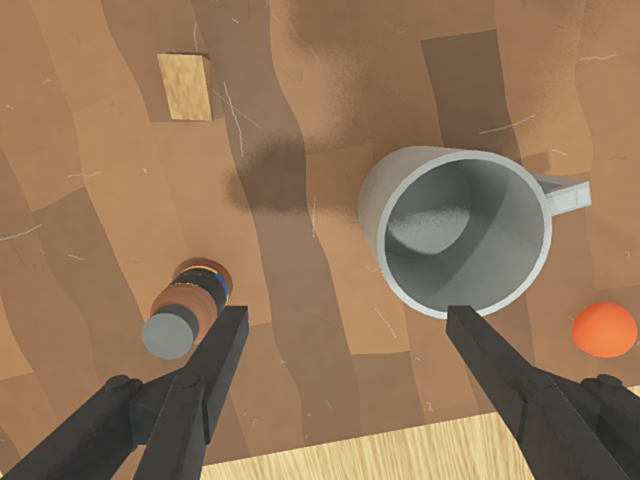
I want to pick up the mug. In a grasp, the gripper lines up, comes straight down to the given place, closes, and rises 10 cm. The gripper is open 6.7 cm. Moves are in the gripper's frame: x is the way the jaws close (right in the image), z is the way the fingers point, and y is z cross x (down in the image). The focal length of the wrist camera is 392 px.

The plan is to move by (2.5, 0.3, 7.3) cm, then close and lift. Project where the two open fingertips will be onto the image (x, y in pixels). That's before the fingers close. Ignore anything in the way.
(321, 261) and (450, 261)

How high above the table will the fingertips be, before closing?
8.0 cm

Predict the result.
It's held firmly, and lifts cleanly.
